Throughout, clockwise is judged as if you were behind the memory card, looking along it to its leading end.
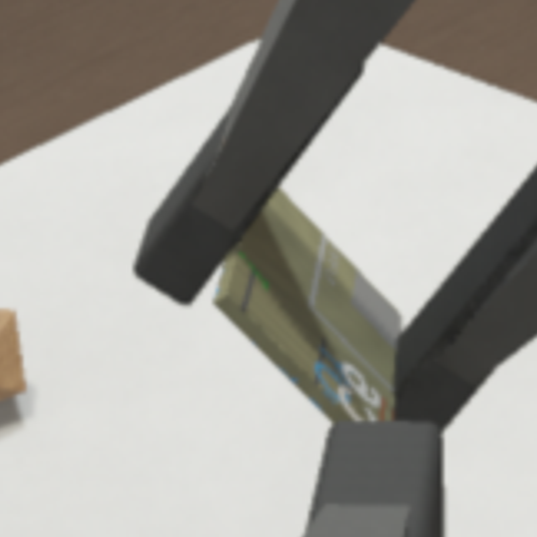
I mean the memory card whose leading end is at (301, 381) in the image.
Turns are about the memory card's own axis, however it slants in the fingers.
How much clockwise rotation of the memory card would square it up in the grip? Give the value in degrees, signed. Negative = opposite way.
+13

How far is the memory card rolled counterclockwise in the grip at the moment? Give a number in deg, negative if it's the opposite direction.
+13
